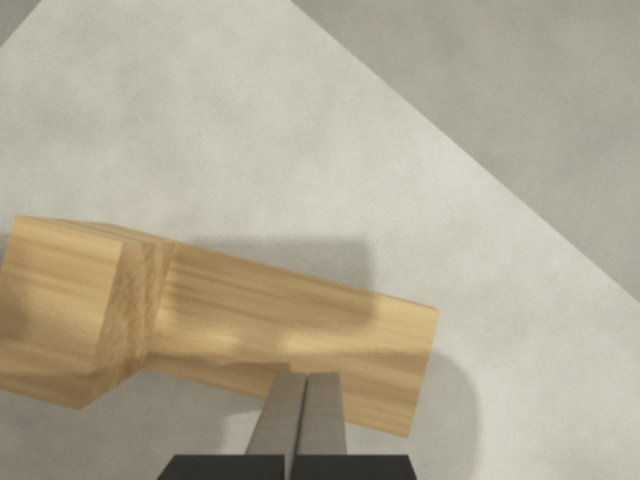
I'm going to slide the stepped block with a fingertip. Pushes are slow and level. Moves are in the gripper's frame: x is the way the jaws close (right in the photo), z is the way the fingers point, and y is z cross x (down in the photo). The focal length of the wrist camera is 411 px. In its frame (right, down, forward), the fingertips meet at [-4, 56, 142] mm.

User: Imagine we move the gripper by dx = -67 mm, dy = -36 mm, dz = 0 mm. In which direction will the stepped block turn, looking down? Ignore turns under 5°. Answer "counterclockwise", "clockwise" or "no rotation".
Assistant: no rotation

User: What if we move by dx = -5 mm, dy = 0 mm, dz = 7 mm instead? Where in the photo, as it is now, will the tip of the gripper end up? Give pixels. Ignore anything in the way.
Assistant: [295, 394]

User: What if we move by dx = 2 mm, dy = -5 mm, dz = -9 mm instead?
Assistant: [314, 397]
